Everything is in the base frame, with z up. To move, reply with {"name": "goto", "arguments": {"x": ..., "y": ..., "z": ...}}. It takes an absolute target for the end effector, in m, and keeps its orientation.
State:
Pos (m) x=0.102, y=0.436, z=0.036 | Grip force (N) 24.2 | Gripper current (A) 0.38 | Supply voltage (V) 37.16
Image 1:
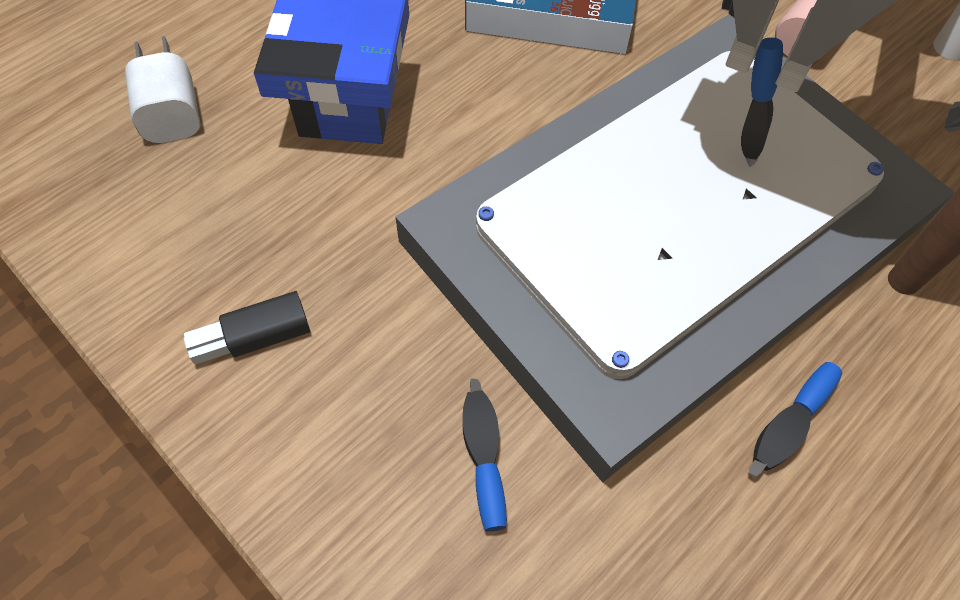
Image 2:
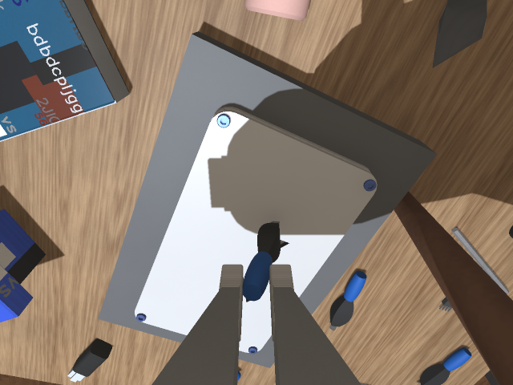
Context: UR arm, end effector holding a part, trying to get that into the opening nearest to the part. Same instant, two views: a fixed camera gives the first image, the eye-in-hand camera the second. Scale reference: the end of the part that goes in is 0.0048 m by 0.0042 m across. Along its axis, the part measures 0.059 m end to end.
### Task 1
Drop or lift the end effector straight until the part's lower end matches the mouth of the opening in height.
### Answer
{"name": "goto", "arguments": {"x": 0.102, "y": 0.436, "z": 0.035}}
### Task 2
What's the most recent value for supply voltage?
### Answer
37.16 V
